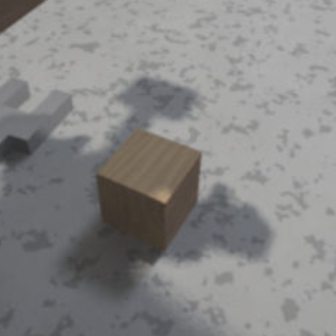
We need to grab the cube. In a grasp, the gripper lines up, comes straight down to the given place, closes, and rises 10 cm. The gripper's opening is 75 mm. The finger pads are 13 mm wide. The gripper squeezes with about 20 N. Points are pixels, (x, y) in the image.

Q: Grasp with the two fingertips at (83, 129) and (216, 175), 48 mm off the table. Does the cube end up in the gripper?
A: No.
